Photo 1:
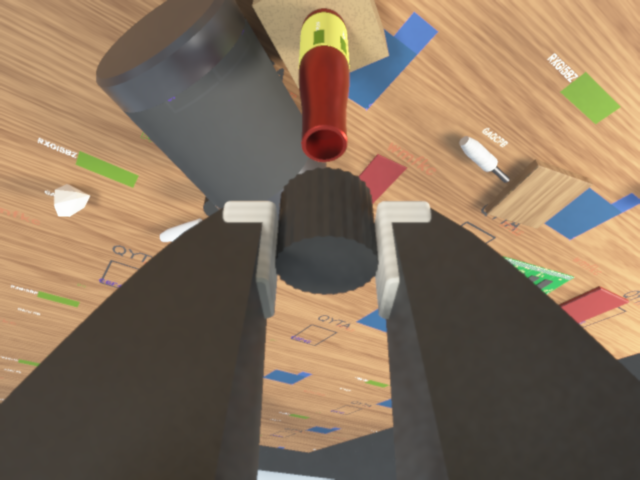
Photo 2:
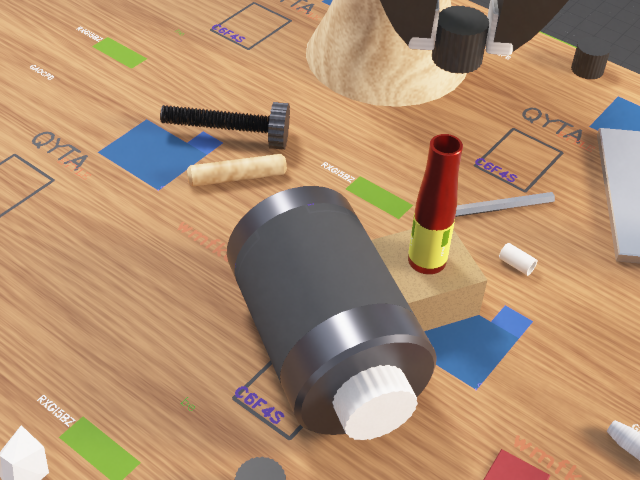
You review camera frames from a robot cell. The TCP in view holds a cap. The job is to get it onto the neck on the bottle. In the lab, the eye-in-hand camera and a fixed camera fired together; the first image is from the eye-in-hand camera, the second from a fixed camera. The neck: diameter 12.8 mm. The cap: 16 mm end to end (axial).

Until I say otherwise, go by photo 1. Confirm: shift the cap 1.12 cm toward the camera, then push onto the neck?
Not yet. That move goes the wrong way. Move the cap 1.12 cm away from the camera. Then push it straight on.
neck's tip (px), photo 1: (324, 145)
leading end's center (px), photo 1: (325, 201)
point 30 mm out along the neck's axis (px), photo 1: (324, 229)
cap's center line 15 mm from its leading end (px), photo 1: (326, 261)
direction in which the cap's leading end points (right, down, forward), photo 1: [0.01, -0.78, 0.62]
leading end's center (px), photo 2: (456, 58)
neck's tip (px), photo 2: (446, 144)
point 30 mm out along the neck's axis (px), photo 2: (457, 81)
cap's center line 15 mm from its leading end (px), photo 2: (462, 23)
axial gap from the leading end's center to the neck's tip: 3.19 cm
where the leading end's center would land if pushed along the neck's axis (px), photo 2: (445, 125)
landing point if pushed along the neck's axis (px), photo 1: (325, 109)
